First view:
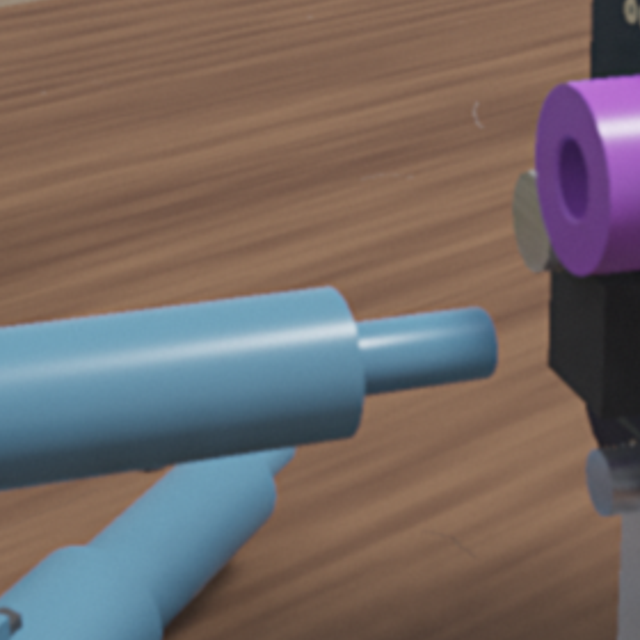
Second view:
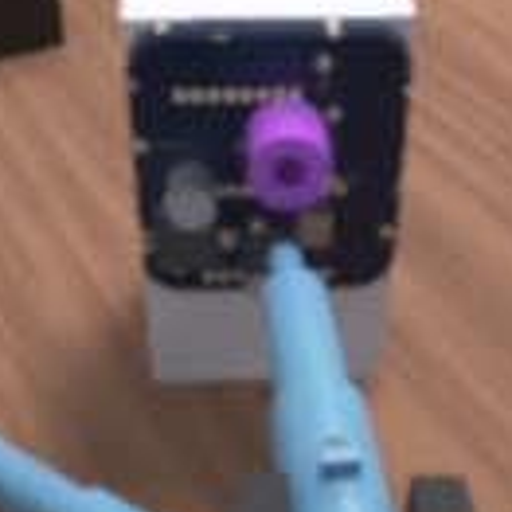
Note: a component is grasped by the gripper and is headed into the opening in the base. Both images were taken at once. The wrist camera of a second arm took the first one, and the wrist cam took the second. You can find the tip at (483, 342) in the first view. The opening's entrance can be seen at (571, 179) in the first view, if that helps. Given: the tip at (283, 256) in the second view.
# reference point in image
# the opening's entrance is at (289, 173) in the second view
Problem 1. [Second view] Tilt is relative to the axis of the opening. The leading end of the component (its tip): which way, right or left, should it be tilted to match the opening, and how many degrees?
Right, 4°

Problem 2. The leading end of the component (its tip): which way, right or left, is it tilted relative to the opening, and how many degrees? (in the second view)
Left, 4°

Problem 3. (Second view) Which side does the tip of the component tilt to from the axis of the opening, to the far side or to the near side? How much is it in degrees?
0°

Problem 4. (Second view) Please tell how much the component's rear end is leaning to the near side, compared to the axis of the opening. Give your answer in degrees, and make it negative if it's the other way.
0

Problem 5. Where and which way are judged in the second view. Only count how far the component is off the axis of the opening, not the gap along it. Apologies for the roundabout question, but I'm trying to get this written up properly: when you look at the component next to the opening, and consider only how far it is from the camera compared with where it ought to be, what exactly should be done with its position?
Move it closer to the camera

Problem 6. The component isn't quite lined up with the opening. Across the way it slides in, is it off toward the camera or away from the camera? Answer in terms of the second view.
away
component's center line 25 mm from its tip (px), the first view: (92, 396)
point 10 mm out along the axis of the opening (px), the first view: (415, 194)
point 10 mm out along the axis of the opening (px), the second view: (293, 213)
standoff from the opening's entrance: 5 mm
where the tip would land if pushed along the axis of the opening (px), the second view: (281, 236)
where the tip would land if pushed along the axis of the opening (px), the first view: (560, 333)
